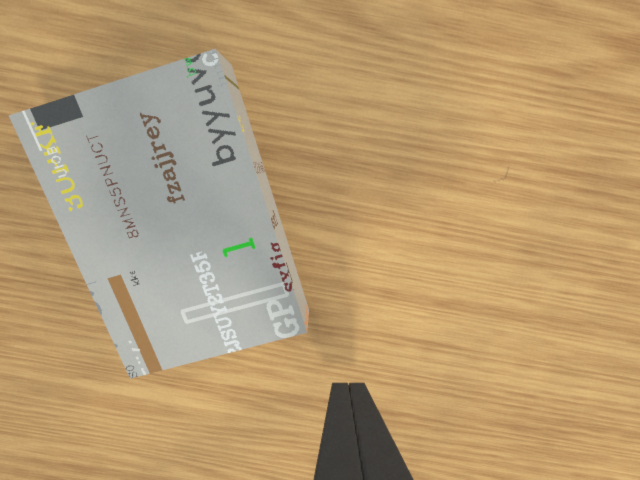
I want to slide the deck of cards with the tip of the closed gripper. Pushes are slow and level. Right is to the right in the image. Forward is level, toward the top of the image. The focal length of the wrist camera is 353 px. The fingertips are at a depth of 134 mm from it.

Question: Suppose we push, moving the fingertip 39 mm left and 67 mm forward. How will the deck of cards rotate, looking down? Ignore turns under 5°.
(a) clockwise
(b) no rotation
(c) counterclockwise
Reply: c

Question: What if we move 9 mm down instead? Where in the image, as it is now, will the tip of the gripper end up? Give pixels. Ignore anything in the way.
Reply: [346, 379]

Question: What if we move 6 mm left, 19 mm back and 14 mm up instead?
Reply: [332, 468]
